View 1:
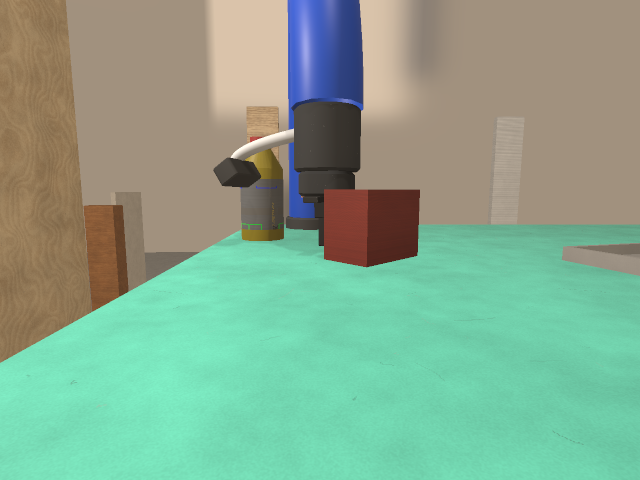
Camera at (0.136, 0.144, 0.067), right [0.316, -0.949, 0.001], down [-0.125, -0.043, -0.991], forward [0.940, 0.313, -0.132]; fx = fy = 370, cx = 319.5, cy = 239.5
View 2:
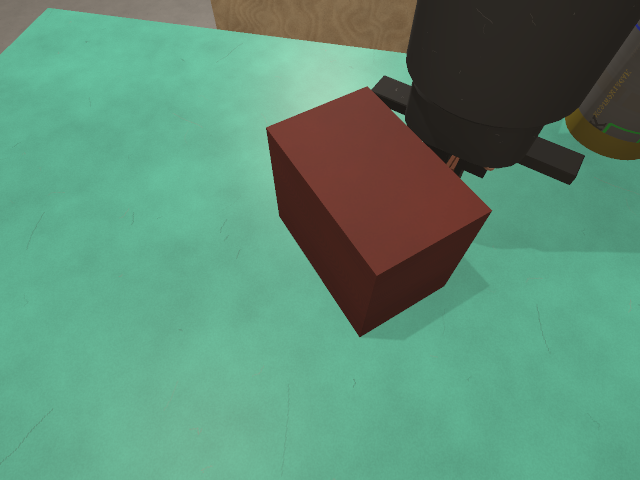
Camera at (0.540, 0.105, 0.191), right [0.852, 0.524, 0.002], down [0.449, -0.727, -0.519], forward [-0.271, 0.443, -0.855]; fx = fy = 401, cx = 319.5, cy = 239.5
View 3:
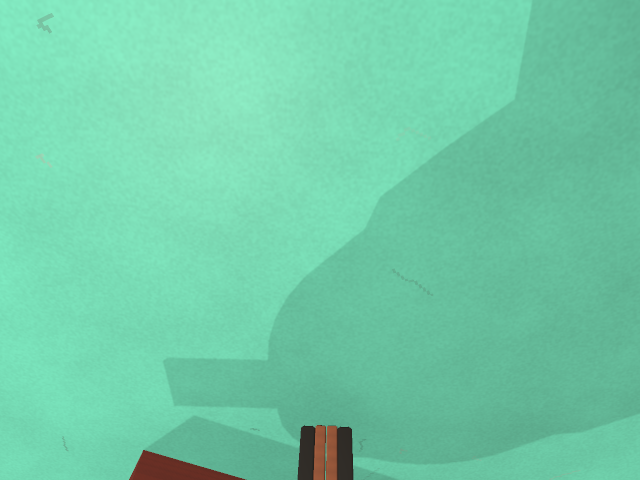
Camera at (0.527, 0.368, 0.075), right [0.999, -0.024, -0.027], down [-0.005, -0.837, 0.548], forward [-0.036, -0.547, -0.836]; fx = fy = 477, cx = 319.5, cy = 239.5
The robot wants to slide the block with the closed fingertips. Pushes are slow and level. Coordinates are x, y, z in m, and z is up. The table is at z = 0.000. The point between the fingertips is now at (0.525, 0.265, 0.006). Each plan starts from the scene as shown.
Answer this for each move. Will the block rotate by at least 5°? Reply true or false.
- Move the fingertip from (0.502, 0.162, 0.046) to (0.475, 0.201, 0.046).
true
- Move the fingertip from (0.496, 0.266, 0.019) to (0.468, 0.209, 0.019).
true
